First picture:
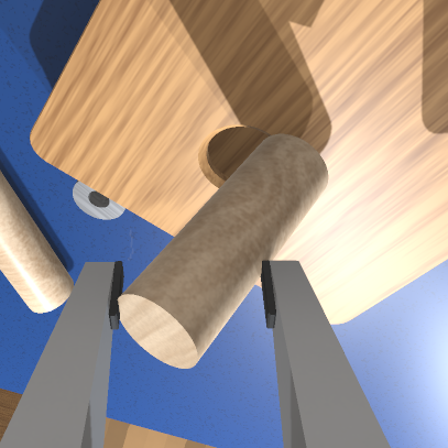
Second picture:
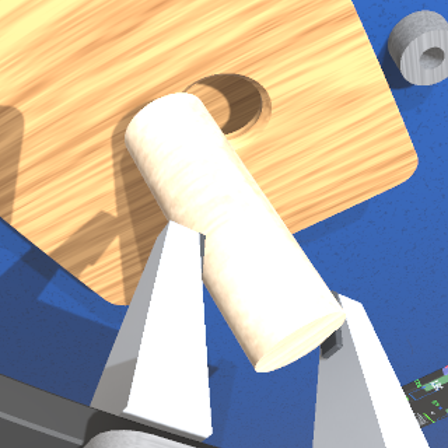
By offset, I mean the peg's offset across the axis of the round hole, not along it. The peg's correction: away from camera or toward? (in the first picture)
Away from the camera.

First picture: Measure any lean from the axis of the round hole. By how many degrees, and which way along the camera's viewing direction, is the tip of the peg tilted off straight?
4° toward the camera

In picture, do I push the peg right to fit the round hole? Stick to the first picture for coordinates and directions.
No

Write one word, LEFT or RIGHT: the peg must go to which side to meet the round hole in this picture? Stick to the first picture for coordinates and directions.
LEFT

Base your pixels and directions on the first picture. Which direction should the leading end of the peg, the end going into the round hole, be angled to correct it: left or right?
left
